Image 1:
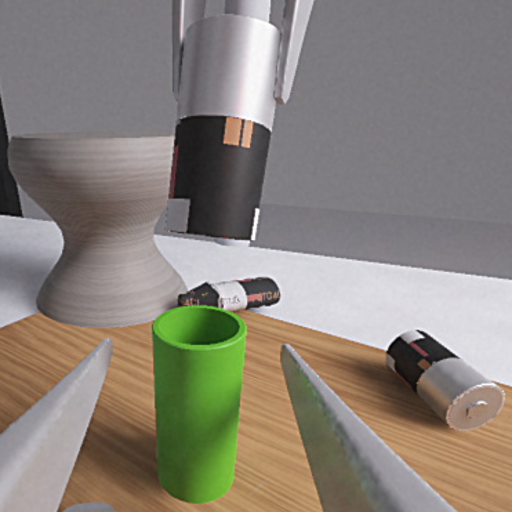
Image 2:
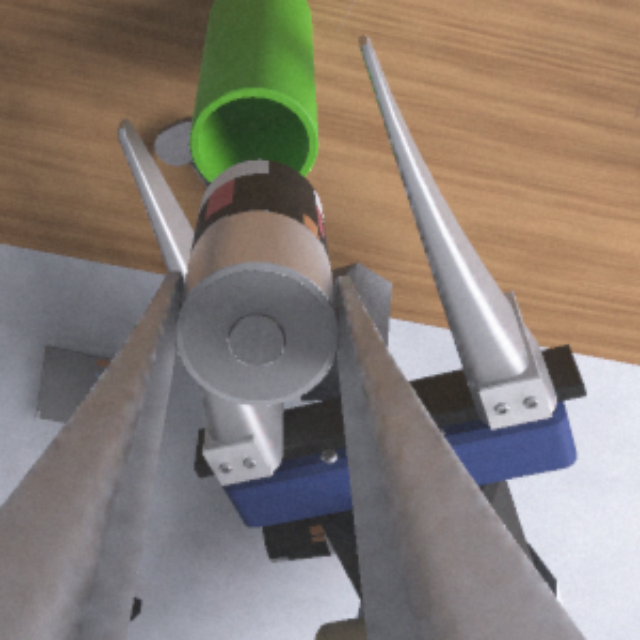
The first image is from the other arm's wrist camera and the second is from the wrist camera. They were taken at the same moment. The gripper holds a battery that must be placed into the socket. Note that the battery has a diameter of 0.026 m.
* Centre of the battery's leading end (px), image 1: (209, 236)
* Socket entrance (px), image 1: (198, 324)
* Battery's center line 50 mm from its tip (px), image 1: (234, 40)
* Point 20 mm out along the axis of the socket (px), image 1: (200, 265)
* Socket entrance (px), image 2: (253, 146)
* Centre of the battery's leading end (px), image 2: (260, 218)
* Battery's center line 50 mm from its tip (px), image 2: (256, 338)
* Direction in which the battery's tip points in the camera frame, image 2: [0.05, -0.41, 0.91]
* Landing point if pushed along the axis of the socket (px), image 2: (263, 143)
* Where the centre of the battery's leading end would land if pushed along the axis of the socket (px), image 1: (206, 325)
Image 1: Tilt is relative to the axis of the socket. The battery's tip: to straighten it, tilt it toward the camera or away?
Away, by 14°.
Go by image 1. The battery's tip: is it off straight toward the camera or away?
Toward, by 14°.
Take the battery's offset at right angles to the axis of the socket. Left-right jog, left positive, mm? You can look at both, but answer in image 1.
2.5 mm
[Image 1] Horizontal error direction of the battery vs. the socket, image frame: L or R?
R
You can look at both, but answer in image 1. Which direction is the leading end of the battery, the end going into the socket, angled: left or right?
left
